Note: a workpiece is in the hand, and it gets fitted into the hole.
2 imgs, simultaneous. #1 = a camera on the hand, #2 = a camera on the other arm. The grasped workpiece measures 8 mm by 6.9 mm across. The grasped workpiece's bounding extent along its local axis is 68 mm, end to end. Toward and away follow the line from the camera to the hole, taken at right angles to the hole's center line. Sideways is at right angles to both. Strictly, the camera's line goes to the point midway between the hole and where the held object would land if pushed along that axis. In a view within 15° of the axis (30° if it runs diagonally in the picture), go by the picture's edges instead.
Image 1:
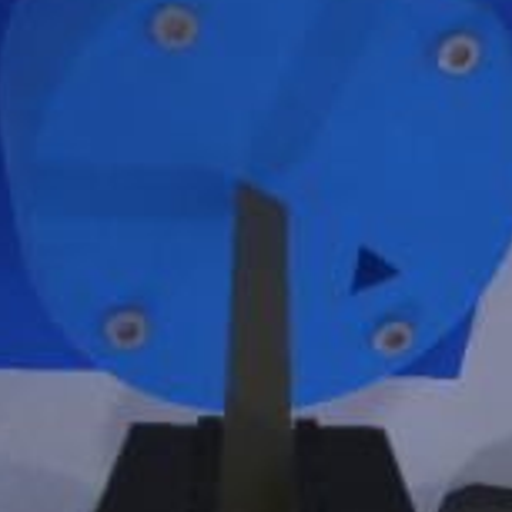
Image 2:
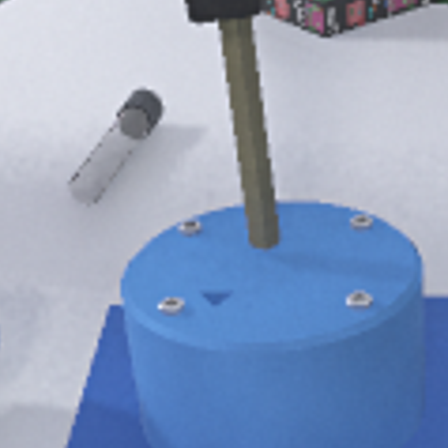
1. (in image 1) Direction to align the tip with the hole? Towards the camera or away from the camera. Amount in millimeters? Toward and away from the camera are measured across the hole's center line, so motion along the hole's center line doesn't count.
21 mm away
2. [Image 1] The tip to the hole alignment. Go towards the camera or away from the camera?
Away
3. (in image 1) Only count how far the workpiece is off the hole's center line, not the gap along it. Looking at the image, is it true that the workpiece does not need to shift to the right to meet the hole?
No
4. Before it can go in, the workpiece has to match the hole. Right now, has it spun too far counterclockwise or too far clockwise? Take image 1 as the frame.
counterclockwise
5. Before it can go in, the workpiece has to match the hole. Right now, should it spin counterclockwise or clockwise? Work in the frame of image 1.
clockwise
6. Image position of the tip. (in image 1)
(253, 202)
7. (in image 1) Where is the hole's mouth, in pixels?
(371, 271)
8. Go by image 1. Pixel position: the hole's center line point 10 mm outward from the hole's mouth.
(394, 305)
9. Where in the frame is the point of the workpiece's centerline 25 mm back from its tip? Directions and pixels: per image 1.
(250, 299)
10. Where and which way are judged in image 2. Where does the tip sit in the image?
(266, 247)
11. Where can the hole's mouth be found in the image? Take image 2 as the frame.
(216, 297)
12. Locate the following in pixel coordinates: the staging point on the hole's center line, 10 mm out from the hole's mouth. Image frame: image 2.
(212, 260)
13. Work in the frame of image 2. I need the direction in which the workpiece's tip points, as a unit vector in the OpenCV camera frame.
[0.11, 0.90, 0.41]
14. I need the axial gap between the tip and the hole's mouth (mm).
2
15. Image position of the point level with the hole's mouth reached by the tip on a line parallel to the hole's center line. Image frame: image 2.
(267, 255)
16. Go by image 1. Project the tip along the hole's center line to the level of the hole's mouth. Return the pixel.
(249, 195)
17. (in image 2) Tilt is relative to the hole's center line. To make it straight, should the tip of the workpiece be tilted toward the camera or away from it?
The tip should be tilted 14° away from the camera.
